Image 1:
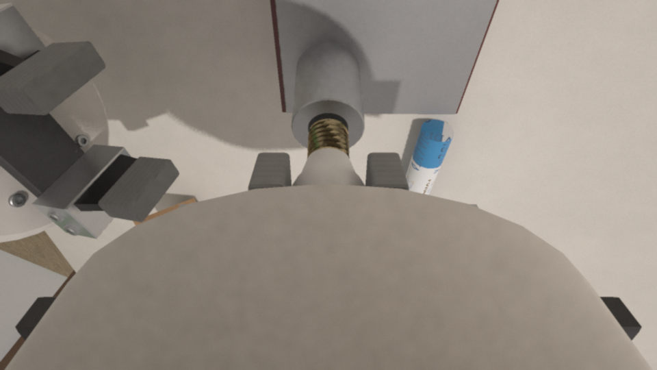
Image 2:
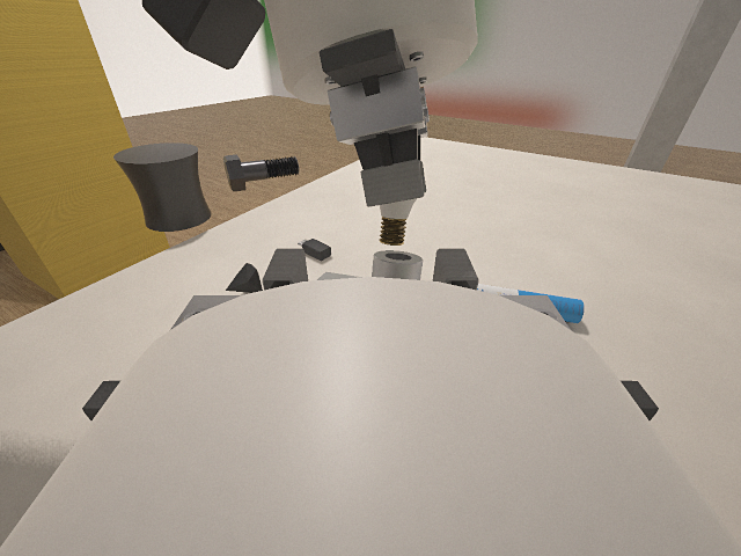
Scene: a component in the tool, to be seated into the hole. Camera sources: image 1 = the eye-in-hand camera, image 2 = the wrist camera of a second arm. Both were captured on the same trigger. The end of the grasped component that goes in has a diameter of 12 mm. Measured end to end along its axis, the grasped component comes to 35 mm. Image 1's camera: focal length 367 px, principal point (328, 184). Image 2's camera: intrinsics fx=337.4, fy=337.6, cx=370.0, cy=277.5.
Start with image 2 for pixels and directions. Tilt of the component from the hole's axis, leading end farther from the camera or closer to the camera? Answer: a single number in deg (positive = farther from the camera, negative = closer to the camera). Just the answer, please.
0

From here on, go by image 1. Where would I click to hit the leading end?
(328, 133)

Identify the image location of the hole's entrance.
(328, 128)

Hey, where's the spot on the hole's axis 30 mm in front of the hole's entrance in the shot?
(328, 207)

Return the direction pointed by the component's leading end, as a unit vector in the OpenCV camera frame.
[0.00, -0.78, 0.62]

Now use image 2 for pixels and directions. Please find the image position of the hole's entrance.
(398, 256)

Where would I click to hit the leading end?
(391, 242)

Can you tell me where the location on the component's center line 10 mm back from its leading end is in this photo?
(393, 221)

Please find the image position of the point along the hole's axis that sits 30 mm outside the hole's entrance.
(406, 190)

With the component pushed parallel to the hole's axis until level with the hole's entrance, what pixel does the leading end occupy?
(390, 255)

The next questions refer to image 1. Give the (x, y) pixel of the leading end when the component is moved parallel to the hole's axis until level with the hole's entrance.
(328, 119)
